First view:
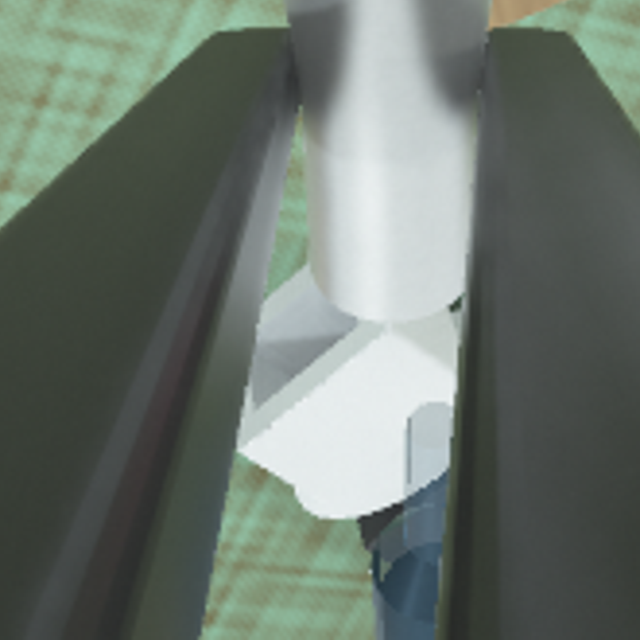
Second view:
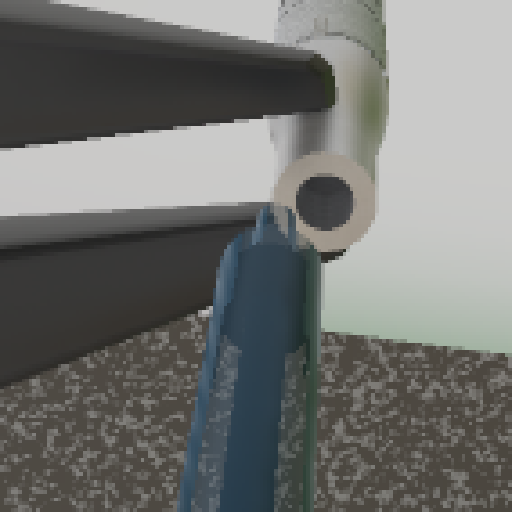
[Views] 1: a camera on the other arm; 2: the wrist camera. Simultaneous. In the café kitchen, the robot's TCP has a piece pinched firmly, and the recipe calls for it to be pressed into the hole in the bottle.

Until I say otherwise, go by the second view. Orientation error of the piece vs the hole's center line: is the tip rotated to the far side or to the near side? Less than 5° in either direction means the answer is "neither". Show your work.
If it were straight, the piece would be seen about 20° from end-on
It's seen about 19° from end-on
Its back end leans 20 - 19 = 1° to the near side, so its tip points to the far side
Answer: neither
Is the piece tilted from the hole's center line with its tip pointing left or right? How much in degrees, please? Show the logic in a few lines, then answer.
Tip at (276, 221)
50 mm back along its center line: (252, 444)
If it were straight, that would be at (253, 455)
The difference has a component of 1.6 px left
At about 13.71 px/mm, that's 1.6 / 13.71 = 0.1 mm
Its back end leans asin(0.1 / 50) = 0° that way
Answer: 0°
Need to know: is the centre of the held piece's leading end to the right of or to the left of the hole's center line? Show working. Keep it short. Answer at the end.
Tip at (276, 221), hole at (324, 202)
Gap along the axis ≈ 11.2 mm
Pushed straight in, it lands at (280, 183)
Its miss has a component of 45.4 px left
Scale that way ≈ 9.83 px/mm
Offset = 45.4 / 9.83 = 4.6 mm
Answer: Left
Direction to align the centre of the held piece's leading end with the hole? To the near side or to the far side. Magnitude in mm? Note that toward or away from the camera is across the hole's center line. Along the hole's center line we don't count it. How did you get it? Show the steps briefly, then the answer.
The second view: tip at (276, 221), hole at (324, 202)
The first view: tip at (434, 425), hole at (394, 255)
Let g be the gap along the axis, d the offset away from the second view's camera, and s the offset to the right in the second view
s ≈ -4.6 mm
In the second view it looks 2.0 mm out along the axis: 0.33 g + 0.94 d + 0.03 s = 2.0
In the first view it looks 10.8 mm out along the axis: 0.67 g + 0.12 d - 0.73 s = 10.8
Solving: g = 11.4 mm, d = -1.7 mm
Answer: Far side, 1.7 mm
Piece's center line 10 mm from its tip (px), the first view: (437, 521)
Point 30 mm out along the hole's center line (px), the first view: (400, 548)
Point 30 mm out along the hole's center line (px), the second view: (320, 315)
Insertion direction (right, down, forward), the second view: [-0.02, -0.35, 0.93]
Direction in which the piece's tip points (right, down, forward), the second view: [-0.02, -0.34, 0.94]
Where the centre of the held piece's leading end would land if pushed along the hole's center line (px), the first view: (433, 306)
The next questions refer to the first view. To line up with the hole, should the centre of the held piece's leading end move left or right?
Left
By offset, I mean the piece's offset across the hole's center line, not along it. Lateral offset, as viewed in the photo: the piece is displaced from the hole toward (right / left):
Right
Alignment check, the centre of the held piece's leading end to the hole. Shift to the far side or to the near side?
Far side
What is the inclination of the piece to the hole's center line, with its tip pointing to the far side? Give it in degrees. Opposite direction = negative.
0
